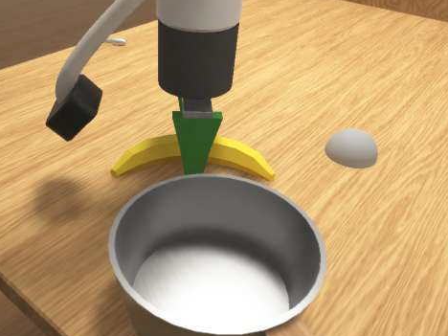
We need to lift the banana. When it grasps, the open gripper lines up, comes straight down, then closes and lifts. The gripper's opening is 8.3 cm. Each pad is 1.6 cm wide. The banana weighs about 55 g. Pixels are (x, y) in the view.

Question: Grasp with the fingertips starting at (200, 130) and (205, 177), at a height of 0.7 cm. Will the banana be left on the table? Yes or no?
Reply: No
